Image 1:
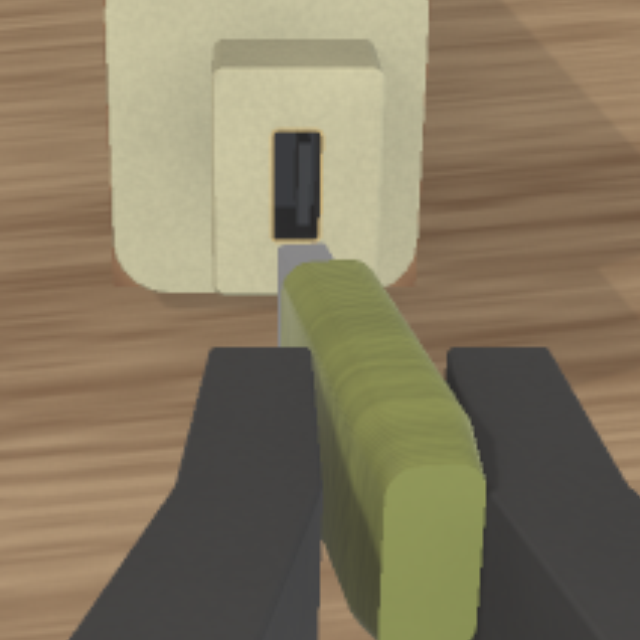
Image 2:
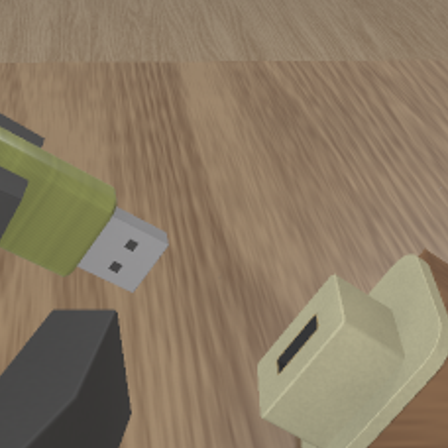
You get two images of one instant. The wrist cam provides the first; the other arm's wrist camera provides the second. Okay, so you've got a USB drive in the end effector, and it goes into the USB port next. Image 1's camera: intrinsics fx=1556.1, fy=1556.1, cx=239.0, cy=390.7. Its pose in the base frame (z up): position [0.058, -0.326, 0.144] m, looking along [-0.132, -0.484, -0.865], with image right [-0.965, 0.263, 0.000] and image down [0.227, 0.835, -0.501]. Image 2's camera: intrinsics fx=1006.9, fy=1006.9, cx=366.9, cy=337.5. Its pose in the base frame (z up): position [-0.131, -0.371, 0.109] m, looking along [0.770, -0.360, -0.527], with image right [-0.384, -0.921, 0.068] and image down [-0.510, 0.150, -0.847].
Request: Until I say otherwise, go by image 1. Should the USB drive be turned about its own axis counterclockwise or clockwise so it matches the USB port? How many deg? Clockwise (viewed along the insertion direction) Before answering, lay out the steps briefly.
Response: Across its tip, its midline runs from (277, 305) to (324, 302)
Matched to the USB port, that would run from (277, 305) to (324, 302)
So it's rolled about 0°
Final answer: 0 degrees

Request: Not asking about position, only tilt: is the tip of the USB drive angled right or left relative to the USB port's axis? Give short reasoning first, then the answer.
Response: Tip at (300, 303)
30 mm back along its center line: (373, 448)
If it were straight, that would be at (314, 452)
The difference has a component of 59.1 px right
At about 13.1 px/mm, that's 59.1 / 13.1 = 4.5 mm
Its back end leans asin(4.5 / 30) = 9° that way, so its tip points left
Final answer: Left

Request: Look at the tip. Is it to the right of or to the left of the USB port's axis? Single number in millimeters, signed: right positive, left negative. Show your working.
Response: Tip at (300, 303), USB port at (296, 186)
Gap along the axis ≈ 32.2 mm
Pushed straight in, it lands at (290, 195)
Its miss has a component of 6.8 px left
Scale that way ≈ 8.91 px/mm
Offset = 6.8 / 8.91 = 0.8 mm
Final answer: -0.8

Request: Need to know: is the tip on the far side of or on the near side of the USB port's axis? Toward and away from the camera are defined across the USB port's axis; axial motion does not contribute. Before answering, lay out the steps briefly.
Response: Image 1: tip at (300, 303), USB port at (296, 186)
Image 2: tip at (150, 263), USB port at (297, 344)
Let g be the gap along the axis, d the offset away from image 1's camera, and s the offset to the right in image 1
s ≈ -0.8 mm
In image 1 it looks 10.9 mm out along the axis: 0.31 g + 0.95 d + 0.01 s = 10.9
In image 2 it looks 30.4 mm out along the axis: 0.93 g + 0.12 d - 0.35 s = 30.4
Solving: g = 32.3 mm, d = 1.0 mm
Final answer: Far side
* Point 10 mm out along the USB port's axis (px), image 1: (299, 215)
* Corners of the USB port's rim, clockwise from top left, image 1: (273, 130), (321, 130), (318, 240), (272, 240)
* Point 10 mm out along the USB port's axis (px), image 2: (254, 319)
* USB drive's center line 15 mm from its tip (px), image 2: (75, 226)
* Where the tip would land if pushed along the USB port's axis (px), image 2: (293, 346)

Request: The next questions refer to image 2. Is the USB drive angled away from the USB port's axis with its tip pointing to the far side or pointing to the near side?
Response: Far side

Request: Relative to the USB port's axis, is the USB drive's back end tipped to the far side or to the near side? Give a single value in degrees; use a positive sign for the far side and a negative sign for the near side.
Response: -8
